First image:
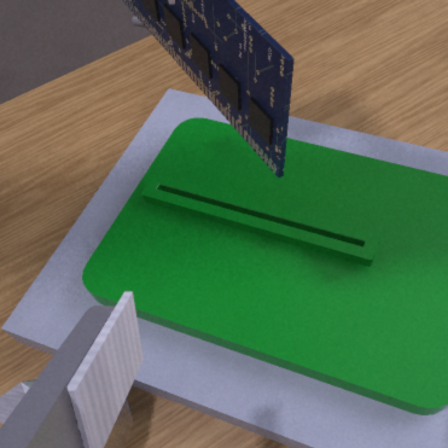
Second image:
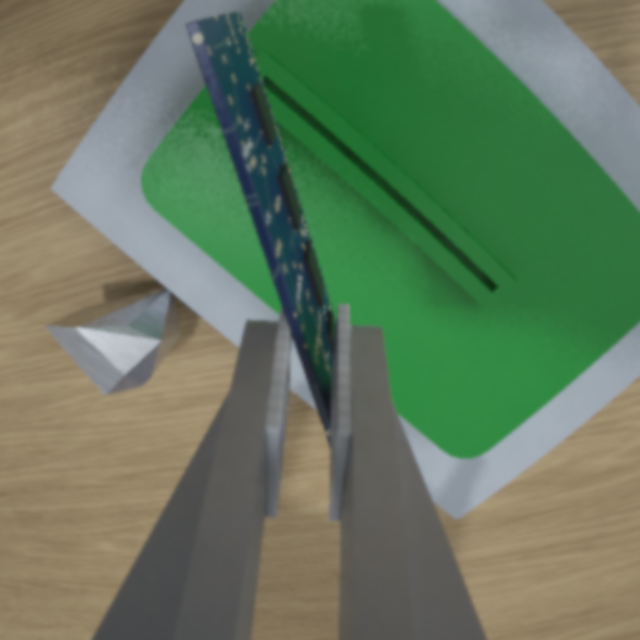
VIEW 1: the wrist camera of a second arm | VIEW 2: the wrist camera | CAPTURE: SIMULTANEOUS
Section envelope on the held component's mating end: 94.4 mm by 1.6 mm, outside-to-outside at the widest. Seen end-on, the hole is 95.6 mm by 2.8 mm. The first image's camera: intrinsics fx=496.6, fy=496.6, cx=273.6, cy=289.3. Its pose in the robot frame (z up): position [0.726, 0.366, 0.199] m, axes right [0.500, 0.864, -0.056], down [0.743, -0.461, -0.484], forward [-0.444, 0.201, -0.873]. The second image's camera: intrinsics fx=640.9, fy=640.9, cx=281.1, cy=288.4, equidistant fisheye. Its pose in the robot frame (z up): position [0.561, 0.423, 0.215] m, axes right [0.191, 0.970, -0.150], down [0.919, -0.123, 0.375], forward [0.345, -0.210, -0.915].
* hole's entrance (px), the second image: (384, 186)
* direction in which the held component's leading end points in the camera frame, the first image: [-0.04, 0.45, 0.89]
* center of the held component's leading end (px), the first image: (189, 73)
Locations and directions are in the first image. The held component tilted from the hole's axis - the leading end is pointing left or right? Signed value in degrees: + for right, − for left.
-5.2
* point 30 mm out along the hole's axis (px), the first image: (248, 164)
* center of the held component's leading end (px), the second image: (313, 256)
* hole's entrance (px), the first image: (255, 213)
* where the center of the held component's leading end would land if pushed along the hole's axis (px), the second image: (338, 176)
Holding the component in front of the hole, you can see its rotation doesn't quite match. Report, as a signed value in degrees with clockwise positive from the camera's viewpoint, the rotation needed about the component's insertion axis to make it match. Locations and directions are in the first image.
-33.3 degrees
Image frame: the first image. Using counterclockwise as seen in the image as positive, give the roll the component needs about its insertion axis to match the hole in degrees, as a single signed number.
33.3
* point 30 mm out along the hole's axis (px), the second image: (384, 212)
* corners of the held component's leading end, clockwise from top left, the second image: (235, 26), (244, 23), (370, 434), (363, 436)
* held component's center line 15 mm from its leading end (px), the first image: (183, 28)
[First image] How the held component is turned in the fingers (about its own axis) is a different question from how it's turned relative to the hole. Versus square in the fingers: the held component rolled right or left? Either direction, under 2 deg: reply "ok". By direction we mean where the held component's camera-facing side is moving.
right
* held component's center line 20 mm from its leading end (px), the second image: (310, 305)
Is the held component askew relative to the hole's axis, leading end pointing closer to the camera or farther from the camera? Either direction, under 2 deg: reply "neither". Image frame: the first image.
farther
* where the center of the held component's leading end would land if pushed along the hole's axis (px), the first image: (223, 219)
